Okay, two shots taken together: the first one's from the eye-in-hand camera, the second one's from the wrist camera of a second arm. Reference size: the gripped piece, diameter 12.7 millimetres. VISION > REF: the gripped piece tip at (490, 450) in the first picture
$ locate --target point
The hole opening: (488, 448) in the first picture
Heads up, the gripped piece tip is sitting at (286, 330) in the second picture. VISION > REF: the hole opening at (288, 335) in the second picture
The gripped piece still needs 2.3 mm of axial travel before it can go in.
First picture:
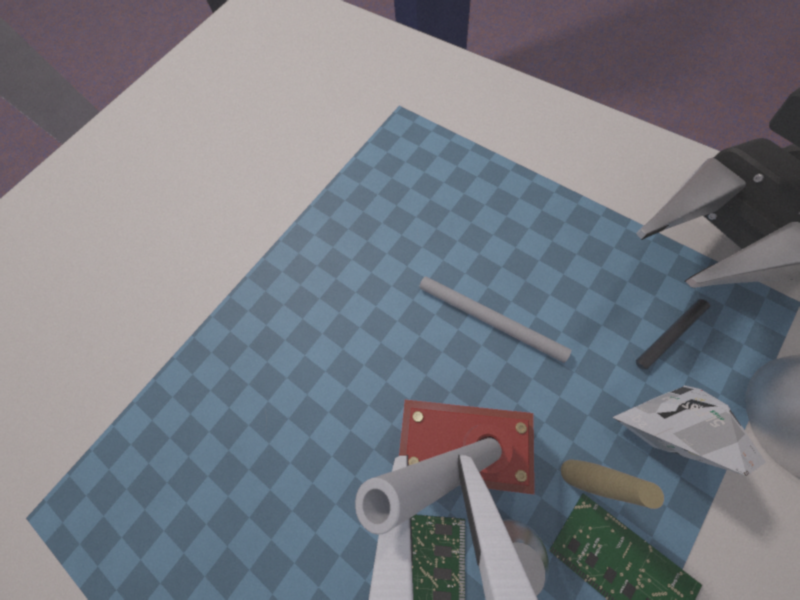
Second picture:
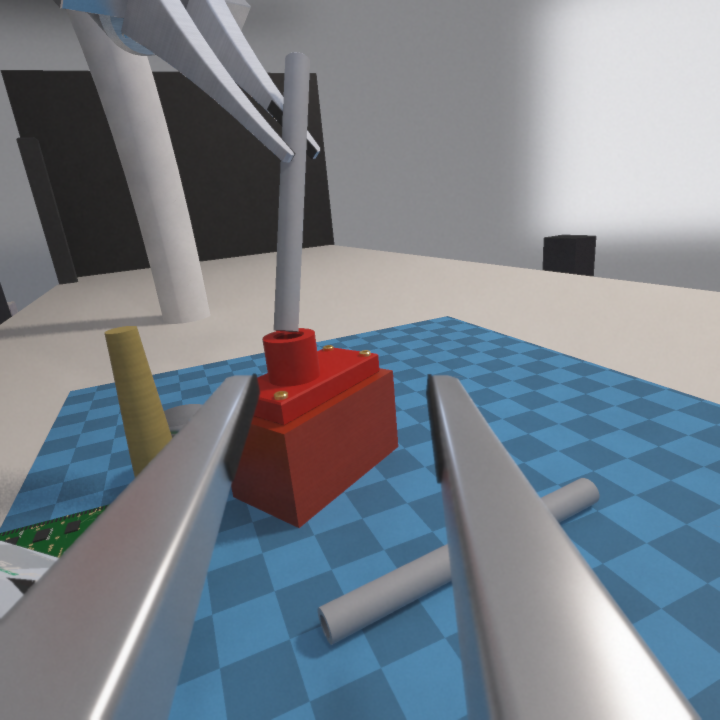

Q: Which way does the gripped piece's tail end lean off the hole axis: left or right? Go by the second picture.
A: Right

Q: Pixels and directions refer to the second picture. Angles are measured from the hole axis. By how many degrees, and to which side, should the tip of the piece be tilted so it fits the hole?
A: 11° to the right

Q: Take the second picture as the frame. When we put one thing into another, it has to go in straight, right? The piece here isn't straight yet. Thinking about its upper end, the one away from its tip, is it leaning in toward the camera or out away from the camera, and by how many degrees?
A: Out away from the camera, 17 degrees.
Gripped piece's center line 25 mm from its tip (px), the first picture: (480, 454)
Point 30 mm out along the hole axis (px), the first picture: (497, 450)
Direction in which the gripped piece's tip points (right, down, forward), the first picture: [0.42, 0.26, 0.87]
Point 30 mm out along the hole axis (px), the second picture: (280, 276)
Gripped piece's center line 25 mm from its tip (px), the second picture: (288, 282)
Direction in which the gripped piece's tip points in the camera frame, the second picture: [-0.04, 1.00, 0.00]
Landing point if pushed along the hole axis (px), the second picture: (286, 335)
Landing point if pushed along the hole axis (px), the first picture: (489, 449)

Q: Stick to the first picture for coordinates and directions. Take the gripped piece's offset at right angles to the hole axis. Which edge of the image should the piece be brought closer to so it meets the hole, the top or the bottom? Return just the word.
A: top

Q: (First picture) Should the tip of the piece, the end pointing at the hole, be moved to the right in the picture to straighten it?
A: No

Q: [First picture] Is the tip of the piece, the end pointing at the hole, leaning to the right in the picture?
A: Yes
